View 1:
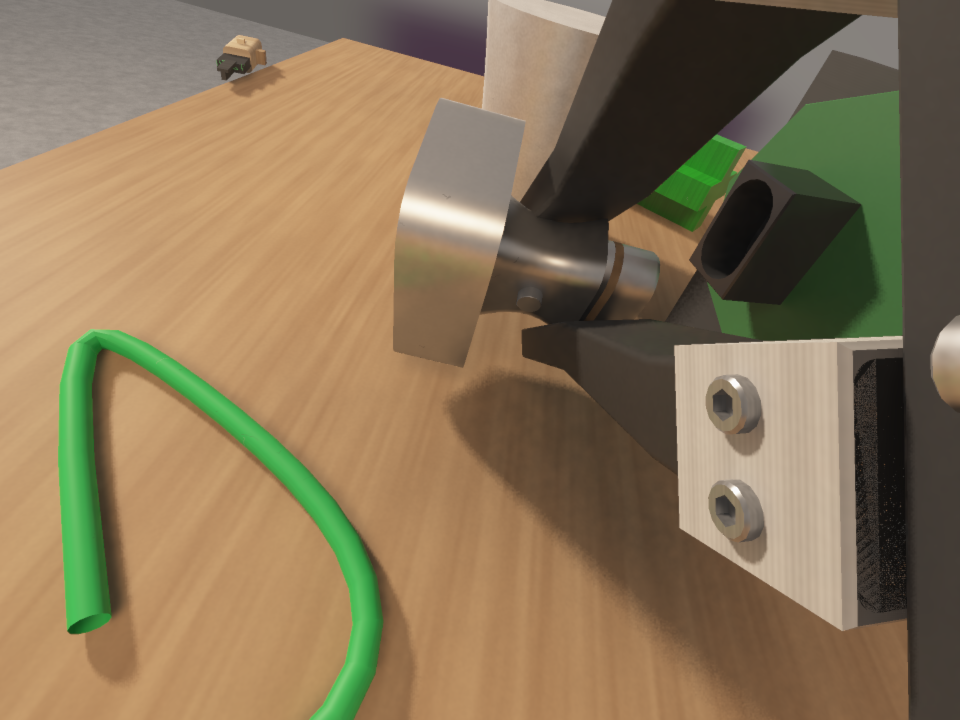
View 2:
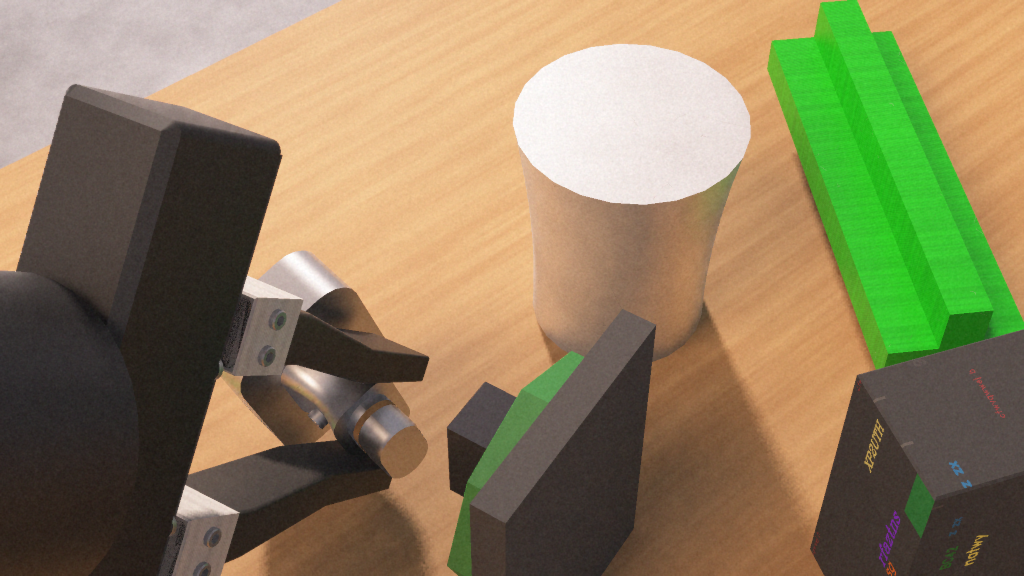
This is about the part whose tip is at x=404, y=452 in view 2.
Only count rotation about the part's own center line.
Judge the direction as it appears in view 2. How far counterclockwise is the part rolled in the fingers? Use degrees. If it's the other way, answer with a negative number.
-30.7
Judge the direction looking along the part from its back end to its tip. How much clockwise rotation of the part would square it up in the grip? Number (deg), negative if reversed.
30.7
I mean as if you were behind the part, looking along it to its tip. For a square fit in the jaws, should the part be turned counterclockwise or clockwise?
clockwise
